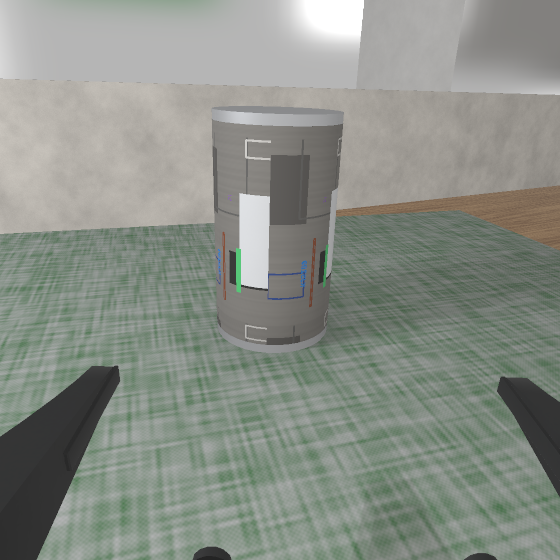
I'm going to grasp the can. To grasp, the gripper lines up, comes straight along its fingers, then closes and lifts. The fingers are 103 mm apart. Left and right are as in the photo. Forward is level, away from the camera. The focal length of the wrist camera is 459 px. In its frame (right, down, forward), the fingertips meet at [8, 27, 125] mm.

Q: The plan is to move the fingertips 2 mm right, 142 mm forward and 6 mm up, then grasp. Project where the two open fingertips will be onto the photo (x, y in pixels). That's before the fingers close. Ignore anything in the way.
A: [205, 213] and [392, 219]

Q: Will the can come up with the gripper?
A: Yes.

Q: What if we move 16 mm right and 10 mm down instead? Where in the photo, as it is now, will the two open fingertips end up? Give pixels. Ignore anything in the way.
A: [180, 402] and [545, 412]

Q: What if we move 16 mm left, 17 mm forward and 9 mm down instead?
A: [89, 364] and [417, 373]

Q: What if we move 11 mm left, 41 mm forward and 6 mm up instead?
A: [122, 288] and [418, 297]

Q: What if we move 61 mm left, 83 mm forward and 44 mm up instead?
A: [18, 154] and [278, 162]

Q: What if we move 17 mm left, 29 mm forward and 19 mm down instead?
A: [103, 369] and [402, 377]
